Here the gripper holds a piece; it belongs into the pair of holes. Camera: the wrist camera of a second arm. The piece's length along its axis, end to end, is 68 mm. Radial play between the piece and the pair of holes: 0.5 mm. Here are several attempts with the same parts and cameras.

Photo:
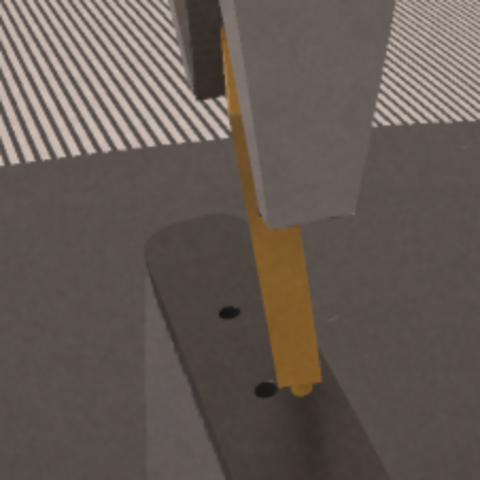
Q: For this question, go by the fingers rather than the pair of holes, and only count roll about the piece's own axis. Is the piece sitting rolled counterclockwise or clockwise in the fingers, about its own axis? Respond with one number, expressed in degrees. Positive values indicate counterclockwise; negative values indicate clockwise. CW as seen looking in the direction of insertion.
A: -13
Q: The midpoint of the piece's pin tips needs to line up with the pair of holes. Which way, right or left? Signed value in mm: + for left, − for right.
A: 11
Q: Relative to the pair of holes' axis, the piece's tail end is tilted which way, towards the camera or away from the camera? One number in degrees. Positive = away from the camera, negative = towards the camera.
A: 0
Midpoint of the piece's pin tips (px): x=296, y=344
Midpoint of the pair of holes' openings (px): x=246, y=349

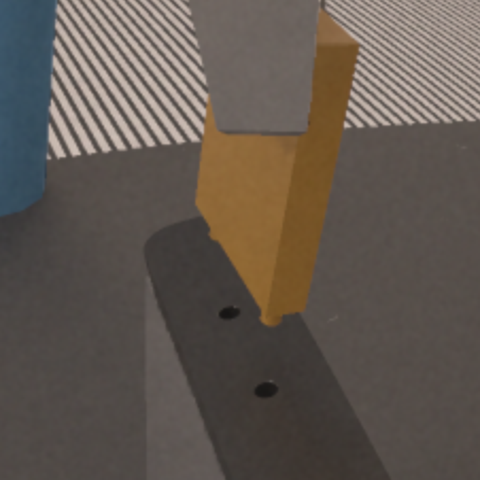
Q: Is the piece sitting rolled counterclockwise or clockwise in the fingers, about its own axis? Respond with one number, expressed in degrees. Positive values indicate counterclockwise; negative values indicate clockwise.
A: 29
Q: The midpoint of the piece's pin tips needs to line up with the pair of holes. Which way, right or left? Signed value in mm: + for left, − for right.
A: 2
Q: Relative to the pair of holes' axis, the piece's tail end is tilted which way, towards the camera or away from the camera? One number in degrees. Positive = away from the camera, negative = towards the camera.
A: -4
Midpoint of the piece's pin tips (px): x=243, y=277
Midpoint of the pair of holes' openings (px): x=246, y=349
